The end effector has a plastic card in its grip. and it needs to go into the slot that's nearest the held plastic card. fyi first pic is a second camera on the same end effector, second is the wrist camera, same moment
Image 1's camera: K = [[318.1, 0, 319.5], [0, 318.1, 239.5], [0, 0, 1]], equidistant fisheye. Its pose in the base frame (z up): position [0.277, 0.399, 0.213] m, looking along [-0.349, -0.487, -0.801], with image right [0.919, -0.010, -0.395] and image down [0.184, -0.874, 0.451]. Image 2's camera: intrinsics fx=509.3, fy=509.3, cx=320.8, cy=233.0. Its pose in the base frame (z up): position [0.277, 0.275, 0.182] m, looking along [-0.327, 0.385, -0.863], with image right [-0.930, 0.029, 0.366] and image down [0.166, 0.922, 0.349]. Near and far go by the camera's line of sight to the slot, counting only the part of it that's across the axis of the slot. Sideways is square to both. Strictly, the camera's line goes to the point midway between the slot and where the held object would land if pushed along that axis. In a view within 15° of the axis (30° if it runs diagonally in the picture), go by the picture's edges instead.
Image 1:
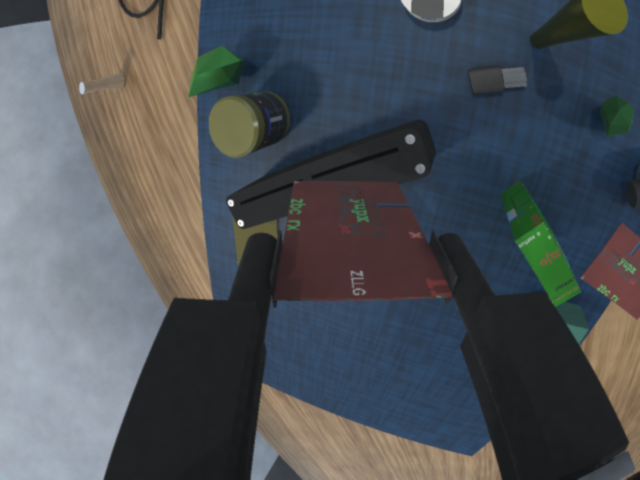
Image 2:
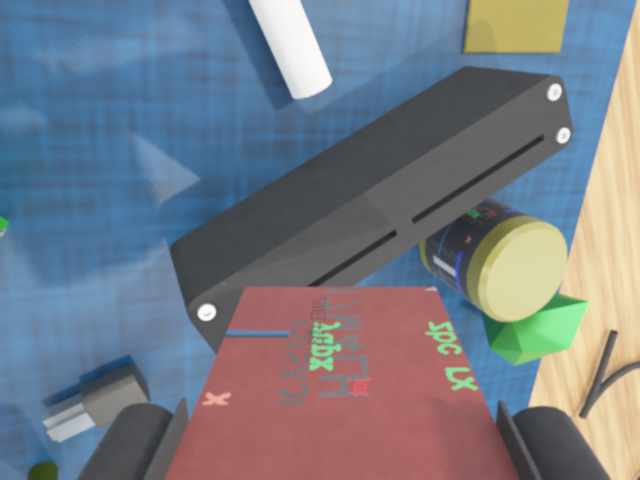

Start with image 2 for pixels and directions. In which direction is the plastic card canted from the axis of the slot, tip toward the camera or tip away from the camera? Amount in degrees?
17.5° away
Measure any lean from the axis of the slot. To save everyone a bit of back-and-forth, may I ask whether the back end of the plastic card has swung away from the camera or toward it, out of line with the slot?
Toward
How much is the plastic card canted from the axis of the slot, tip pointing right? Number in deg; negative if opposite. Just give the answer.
16.1
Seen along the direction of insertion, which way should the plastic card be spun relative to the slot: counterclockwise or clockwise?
It should be spun counterclockwise.
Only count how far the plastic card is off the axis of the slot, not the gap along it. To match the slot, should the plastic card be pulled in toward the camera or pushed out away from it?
Pushed out
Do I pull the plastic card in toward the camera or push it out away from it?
Push it out away from the camera, 6 mm.
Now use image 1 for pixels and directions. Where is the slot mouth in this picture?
[352, 163]
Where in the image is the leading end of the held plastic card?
[346, 181]
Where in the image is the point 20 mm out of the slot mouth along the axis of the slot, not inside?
[340, 173]
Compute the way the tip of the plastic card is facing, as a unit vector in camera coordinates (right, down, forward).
[0.00, -0.55, 0.83]
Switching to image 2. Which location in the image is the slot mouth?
[325, 277]
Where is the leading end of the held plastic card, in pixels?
[339, 288]
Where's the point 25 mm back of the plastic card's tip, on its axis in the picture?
[340, 331]
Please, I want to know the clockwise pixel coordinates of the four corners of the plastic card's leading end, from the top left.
[250, 286], [430, 286], [430, 289], [250, 289]
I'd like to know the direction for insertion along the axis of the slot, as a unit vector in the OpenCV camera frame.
[-0.37, -0.35, 0.86]
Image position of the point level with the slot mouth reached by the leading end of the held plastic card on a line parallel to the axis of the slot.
[318, 264]
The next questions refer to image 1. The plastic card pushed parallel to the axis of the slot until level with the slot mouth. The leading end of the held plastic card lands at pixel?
[355, 173]
